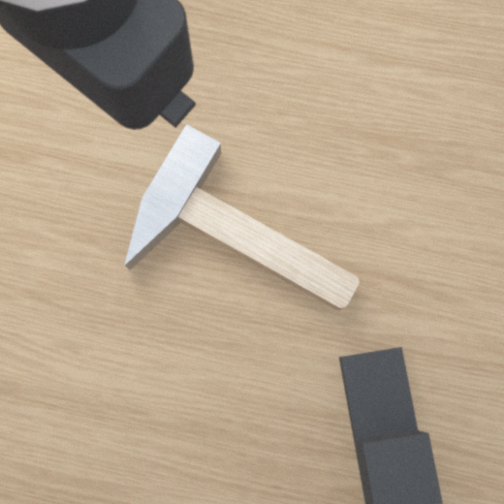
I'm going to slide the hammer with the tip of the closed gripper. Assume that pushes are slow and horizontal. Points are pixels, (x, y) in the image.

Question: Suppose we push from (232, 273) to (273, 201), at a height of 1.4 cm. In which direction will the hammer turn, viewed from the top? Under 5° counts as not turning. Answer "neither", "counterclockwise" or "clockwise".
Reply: counterclockwise
